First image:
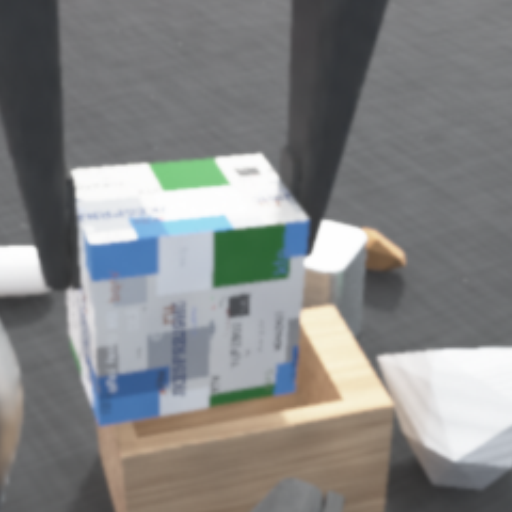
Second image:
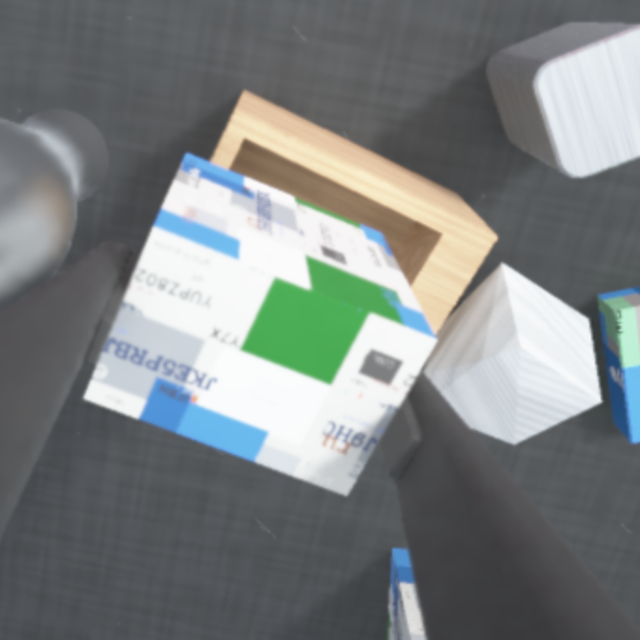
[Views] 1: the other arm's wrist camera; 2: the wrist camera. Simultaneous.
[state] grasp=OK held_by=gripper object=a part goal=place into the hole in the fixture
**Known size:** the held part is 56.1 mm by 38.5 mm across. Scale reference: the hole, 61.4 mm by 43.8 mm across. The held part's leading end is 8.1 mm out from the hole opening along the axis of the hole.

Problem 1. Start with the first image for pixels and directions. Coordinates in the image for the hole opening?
(224, 374)
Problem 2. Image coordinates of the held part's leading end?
(181, 369)
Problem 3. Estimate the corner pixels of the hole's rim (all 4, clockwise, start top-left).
(109, 349), (299, 320), (343, 400), (137, 438)
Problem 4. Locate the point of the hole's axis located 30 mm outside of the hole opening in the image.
(223, 291)
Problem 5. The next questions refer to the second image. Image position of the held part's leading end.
(256, 255)
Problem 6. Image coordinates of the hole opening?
(308, 252)
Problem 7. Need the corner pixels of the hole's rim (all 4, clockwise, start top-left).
(244, 137), (443, 233), (367, 358), (178, 270)
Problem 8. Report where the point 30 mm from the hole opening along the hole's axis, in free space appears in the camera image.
(313, 296)
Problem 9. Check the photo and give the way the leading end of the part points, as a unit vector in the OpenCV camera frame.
[0.03, -0.29, 0.96]
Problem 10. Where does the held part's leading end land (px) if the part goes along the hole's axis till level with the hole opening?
(257, 245)
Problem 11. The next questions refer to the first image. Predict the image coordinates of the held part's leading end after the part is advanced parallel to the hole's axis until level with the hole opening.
(182, 391)
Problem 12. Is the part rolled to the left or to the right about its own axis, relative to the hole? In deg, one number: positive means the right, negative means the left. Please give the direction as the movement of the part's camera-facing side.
+3
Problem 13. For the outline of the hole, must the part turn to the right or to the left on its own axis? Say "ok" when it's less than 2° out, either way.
left
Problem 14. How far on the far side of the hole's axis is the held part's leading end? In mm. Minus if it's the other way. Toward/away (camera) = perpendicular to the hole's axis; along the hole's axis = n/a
-7.4
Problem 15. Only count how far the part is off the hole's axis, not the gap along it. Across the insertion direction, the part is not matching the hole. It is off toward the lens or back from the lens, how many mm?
Toward the lens, 7.4 mm.
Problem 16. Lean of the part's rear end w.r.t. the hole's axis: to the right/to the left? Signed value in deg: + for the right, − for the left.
+2
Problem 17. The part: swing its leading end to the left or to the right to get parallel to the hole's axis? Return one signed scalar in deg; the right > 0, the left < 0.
+2
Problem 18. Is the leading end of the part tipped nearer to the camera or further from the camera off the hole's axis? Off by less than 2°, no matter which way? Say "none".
none
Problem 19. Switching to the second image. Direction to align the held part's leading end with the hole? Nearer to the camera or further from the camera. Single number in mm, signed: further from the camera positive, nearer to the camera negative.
+2.2
